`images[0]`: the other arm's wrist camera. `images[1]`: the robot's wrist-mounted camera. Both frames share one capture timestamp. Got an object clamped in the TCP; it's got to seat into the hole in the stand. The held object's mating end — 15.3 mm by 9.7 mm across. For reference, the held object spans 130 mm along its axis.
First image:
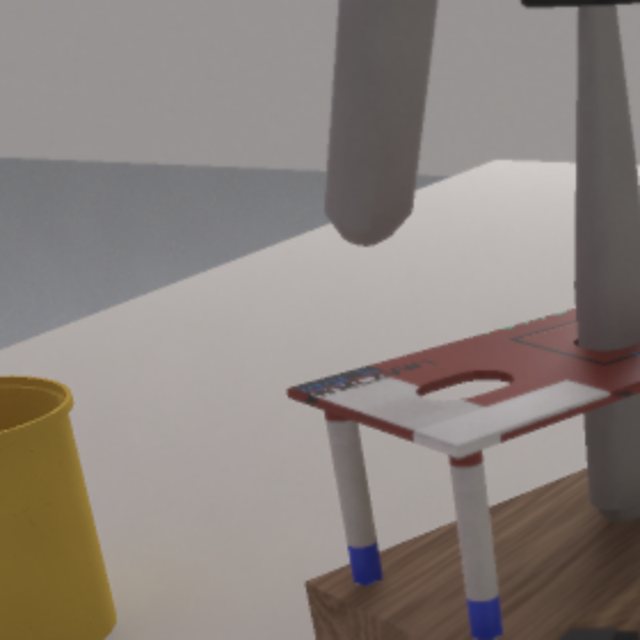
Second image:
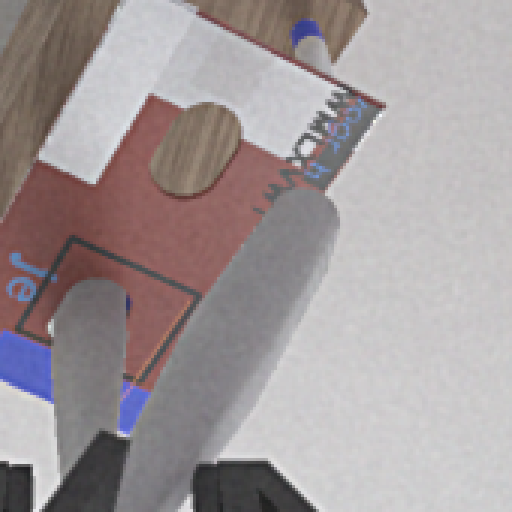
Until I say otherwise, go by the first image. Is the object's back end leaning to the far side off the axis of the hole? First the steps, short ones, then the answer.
If it were straight, the object would be seen about 79° from end-on
It's seen about 61° from end-on
Its back end leans 79 - 61 = 18° to the near side, so its leading end points to the far side
Answer: No
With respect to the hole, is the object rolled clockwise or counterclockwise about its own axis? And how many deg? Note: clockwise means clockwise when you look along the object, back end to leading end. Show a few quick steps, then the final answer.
Across its leading end, its midline runs from [350, 225] to [383, 240]
Matched to the hole, that would run from [355, 223] to [378, 242]
So it's rolled about 19° counterclockwise
Answer: 19° counterclockwise
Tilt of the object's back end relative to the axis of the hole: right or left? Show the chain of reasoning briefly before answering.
Leading end at [367, 232]
30 mm back along its center line: [385, 40]
If it were straight, that would be at [335, 21]
The difference has a component of 47.8 px right
At about 7.36 px/mm, that's 47.8 / 7.36 = 6.5 mm
Its back end leans asin(6.5 / 30) = 13° that way, so its leading end points left
Answer: Right
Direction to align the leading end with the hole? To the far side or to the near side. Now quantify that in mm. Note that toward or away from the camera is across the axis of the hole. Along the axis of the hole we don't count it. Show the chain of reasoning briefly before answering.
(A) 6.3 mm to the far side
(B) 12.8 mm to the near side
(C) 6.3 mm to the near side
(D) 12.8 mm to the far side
The first image: leading end at [367, 232], hole at [465, 384]
The second image: leading end at [304, 232], hole at [195, 152]
Let g be the gap along the axis, d the offset away from the first image's camera, and s the offset to the right in the first image
s ≈ -12.0 mm
In the first image it looks 24.3 mm out along the axis: 0.95 g + 0.3 d + 0.01 s = 24.3
In the second image it looks 12.9 mm out along the axis: 0.45 g + 0.85 d + 0.26 s = 12.9
Solving: g = 23.7 mm, d = 6.3 mm
Answer: C
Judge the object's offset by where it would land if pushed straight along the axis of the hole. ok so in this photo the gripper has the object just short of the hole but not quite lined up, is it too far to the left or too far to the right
too far to the left
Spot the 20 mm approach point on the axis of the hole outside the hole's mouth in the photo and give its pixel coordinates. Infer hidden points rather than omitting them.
[451, 260]
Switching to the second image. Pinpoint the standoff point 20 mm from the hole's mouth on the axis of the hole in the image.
[203, 217]
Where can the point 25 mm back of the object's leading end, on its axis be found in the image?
[263, 297]
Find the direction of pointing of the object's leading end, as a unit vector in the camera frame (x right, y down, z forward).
[0.39, -0.44, 0.81]
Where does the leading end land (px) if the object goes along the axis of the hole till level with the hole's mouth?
[285, 153]
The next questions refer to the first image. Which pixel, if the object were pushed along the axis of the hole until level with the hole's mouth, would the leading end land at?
[388, 379]
